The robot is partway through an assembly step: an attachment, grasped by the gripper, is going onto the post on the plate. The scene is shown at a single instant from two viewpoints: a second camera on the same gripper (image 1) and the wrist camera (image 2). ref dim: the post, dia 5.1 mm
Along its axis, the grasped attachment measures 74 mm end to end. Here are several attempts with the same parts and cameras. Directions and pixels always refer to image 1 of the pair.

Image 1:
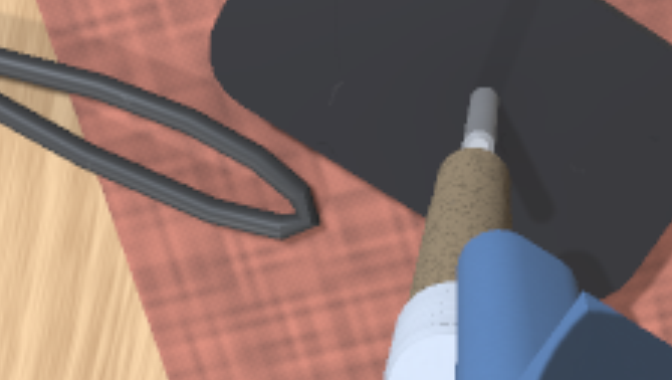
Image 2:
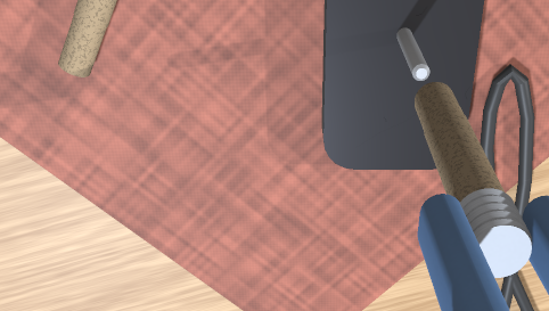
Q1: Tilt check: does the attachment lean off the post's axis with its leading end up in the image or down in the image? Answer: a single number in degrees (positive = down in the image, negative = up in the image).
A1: 0.2
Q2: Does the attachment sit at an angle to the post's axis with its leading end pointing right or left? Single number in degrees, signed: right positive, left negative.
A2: -0.2
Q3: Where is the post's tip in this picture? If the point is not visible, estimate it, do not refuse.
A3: [478, 147]
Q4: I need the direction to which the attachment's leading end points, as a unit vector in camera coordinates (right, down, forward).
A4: [0.04, -0.30, 0.95]
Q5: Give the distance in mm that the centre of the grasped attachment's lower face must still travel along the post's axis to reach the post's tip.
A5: 20.9 mm

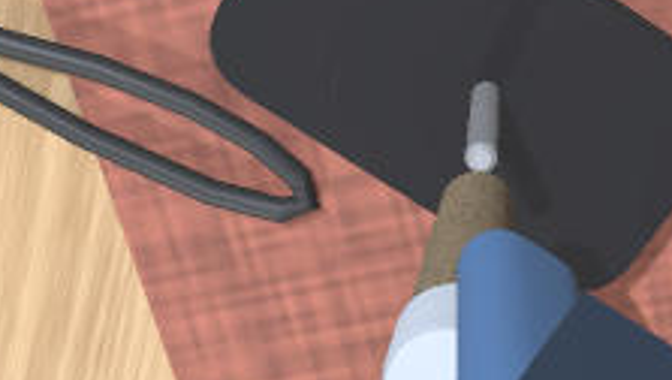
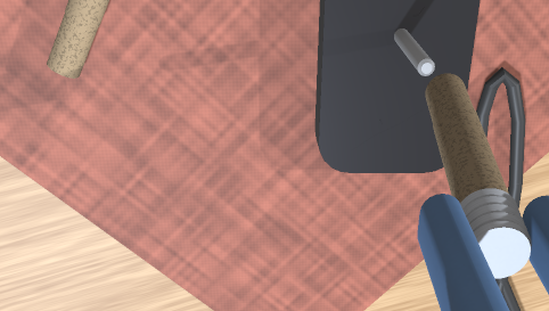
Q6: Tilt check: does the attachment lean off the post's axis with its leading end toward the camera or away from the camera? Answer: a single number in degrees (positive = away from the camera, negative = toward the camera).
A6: 7.8
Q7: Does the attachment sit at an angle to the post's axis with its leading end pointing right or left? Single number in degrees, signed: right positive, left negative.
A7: 1.2
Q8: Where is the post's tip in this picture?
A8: [481, 159]
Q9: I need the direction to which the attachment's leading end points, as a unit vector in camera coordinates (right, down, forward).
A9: [0.05, -0.25, 0.97]
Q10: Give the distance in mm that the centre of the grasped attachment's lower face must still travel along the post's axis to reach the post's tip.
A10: 21.5 mm
